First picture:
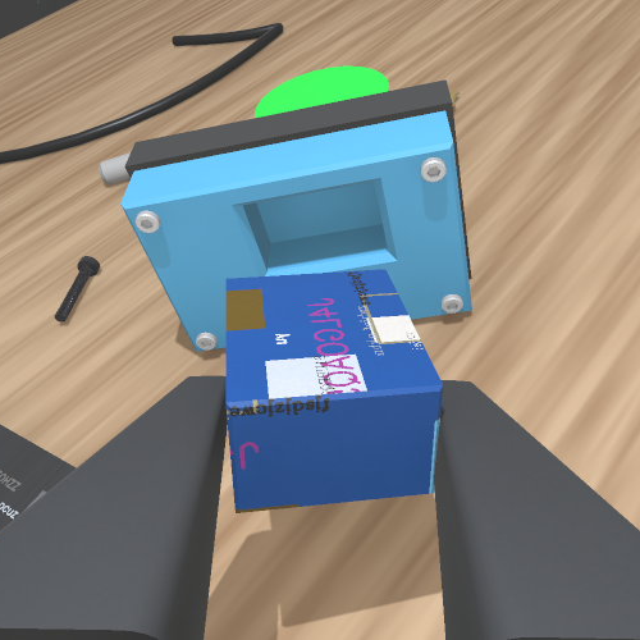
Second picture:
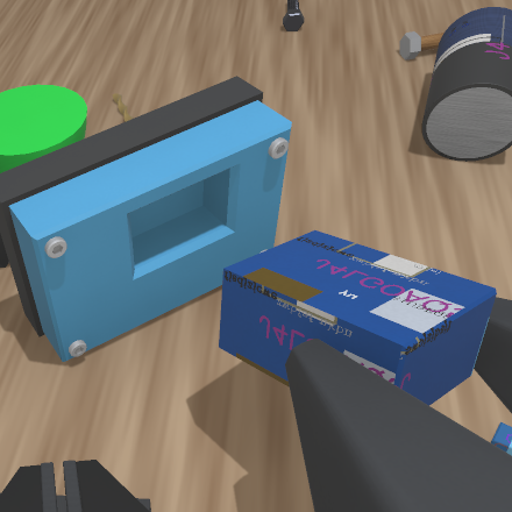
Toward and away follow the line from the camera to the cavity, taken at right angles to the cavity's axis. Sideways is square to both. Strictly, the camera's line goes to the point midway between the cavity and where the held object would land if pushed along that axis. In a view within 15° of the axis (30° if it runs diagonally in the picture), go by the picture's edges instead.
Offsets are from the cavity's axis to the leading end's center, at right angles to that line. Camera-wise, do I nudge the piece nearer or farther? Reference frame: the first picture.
farther
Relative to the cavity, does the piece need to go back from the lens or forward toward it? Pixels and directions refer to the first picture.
Back from the lens, 5 mm.
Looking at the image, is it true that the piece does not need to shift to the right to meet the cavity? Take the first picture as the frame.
No
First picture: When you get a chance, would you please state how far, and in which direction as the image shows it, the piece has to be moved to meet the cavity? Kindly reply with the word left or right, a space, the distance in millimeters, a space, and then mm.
right 1 mm
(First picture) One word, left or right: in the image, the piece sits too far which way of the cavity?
left
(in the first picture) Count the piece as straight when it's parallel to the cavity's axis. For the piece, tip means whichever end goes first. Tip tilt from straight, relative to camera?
16° away from the camera.
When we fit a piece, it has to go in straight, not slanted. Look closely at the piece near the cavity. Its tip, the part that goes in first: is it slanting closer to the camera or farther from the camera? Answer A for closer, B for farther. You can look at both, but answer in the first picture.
B
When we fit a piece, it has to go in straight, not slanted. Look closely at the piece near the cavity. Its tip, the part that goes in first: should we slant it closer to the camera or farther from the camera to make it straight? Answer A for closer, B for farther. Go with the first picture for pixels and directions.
A
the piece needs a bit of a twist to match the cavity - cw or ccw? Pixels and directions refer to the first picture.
ccw
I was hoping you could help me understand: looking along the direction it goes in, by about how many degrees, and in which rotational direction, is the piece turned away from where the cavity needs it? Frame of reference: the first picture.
13° clockwise
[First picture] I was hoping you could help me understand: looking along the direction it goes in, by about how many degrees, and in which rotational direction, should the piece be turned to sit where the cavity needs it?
13° counterclockwise
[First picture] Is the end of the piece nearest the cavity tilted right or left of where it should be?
left
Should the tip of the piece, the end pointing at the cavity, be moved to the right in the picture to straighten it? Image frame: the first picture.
Yes
